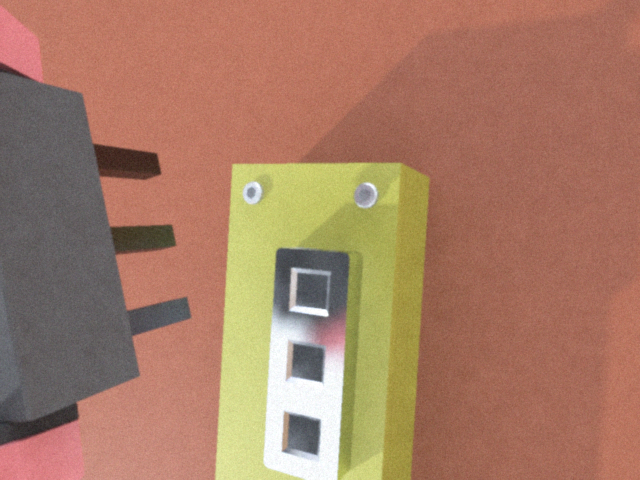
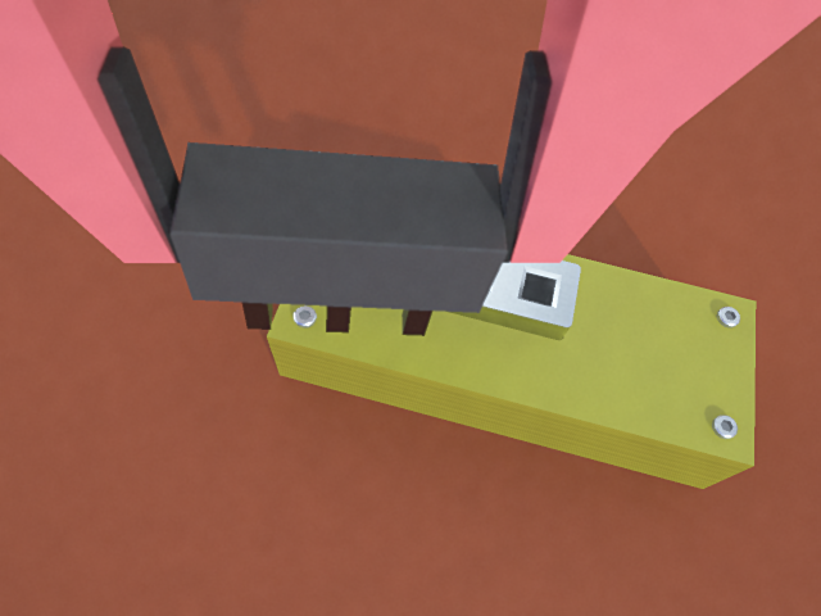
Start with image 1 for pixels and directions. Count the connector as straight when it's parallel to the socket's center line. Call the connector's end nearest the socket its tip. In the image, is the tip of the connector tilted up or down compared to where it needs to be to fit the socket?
up
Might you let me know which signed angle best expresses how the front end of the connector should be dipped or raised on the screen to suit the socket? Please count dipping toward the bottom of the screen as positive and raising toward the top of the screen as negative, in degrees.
+4°
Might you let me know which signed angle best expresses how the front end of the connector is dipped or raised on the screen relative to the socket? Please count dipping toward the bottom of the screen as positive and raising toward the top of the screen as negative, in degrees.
-4°
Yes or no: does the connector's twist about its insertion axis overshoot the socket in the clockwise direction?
No
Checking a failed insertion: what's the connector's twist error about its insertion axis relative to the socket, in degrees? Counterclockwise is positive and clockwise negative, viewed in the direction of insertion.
16°
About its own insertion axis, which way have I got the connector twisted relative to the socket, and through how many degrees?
Counterclockwise, through 16 degrees.
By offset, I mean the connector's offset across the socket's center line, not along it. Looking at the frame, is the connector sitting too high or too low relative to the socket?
Too high
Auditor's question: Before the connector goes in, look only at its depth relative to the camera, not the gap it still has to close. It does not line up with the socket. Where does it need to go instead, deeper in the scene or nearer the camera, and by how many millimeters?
Nearer the camera, 16.4 mm
